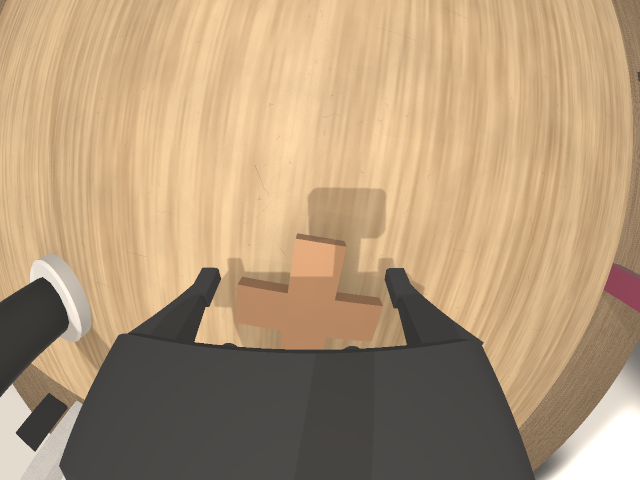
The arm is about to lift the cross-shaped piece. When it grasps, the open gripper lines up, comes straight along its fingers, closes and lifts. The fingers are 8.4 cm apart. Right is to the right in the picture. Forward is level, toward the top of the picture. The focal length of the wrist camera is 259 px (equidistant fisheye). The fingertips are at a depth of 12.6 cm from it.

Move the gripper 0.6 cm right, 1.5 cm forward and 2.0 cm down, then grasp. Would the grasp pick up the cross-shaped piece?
No

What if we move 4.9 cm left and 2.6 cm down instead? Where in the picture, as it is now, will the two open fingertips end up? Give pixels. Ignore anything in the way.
(167, 255) and (292, 257)

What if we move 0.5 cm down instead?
(223, 269) and (382, 270)
